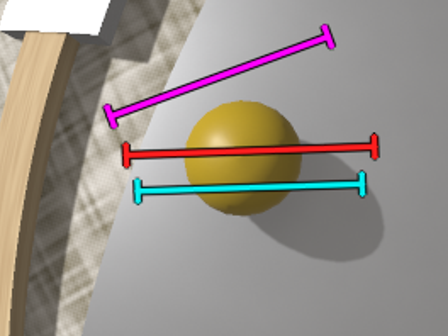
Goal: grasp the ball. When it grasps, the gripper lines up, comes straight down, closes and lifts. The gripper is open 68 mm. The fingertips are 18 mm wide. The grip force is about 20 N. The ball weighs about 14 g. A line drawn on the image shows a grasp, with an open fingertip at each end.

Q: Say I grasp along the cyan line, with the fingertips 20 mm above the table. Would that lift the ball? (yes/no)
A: yes
